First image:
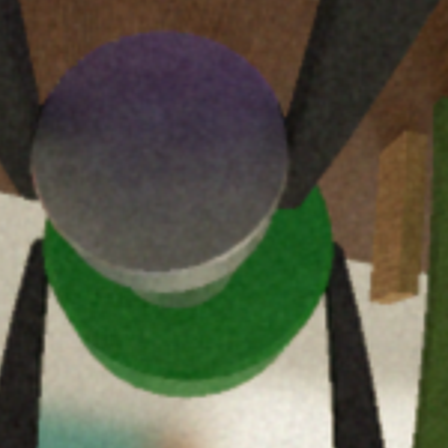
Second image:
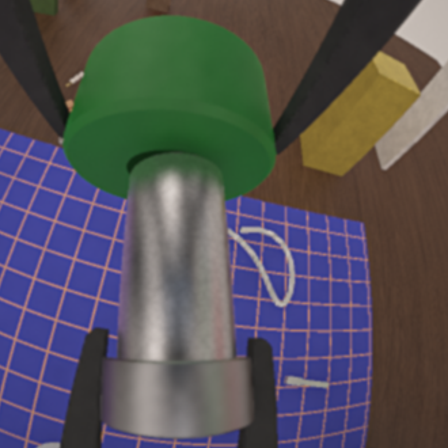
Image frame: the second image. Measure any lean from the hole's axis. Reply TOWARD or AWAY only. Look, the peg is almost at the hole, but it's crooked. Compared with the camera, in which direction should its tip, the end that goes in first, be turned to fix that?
TOWARD

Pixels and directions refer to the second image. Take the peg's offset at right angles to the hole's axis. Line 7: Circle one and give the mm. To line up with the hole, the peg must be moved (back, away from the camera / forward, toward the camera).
Back, away from the camera, 5.1 mm

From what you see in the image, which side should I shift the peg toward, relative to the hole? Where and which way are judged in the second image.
The left

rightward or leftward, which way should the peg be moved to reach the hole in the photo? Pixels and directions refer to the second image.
leftward

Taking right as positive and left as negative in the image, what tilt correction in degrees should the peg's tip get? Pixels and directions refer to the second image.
3°

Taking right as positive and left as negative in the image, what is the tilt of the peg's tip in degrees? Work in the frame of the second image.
-3°
